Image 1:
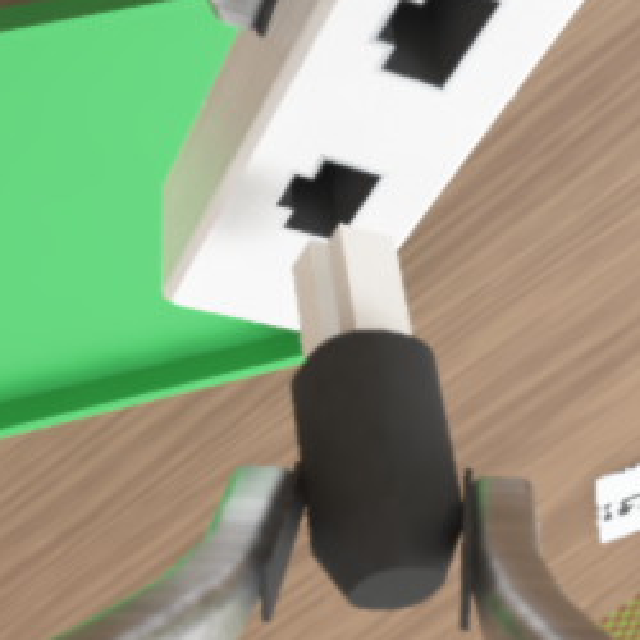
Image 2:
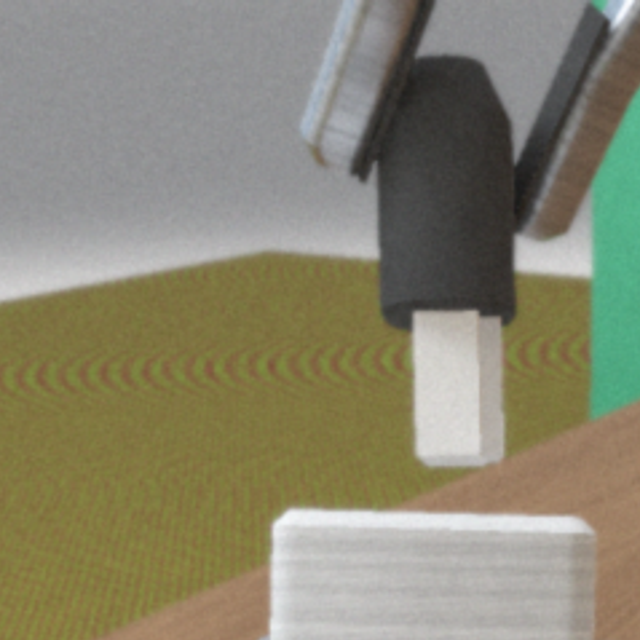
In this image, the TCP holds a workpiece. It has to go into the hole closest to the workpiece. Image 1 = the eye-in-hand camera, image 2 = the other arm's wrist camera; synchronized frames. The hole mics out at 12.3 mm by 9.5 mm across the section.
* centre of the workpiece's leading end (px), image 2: (451, 461)
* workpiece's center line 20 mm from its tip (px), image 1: (367, 409)
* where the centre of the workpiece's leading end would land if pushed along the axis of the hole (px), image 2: (449, 538)
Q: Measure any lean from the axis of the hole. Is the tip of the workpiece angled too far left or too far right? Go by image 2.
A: Too far right
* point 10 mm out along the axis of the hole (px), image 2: (461, 444)
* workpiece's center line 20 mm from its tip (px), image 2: (448, 272)
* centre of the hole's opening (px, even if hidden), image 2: (459, 538)
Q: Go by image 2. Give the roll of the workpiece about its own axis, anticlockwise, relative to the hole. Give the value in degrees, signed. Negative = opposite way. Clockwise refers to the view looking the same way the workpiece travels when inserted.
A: -0.4
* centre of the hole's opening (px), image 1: (331, 202)
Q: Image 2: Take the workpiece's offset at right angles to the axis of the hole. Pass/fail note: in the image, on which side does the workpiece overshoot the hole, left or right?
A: Left
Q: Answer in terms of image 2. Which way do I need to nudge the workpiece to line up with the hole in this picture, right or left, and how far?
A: Right, 1.0 mm
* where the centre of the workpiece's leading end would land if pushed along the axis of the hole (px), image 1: (339, 205)
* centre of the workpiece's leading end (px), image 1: (344, 260)
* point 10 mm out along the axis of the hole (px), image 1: (338, 270)
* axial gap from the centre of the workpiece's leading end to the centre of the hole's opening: 8.2 mm
